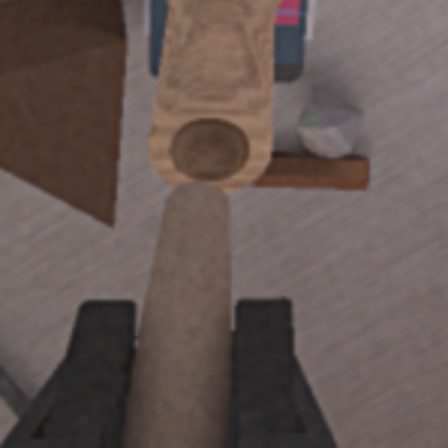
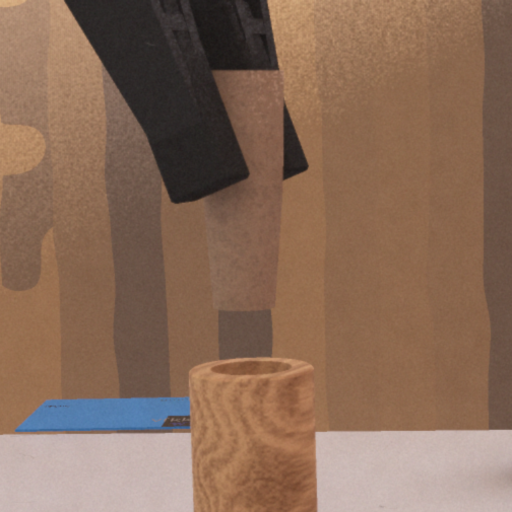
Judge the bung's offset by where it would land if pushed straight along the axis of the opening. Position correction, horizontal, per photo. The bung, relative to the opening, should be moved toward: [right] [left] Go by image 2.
Right
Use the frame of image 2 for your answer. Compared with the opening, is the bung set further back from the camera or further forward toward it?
Further forward
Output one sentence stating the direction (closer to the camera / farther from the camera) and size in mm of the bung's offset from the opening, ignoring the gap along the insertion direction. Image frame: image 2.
The bung is 0.8 mm closer to the camera.
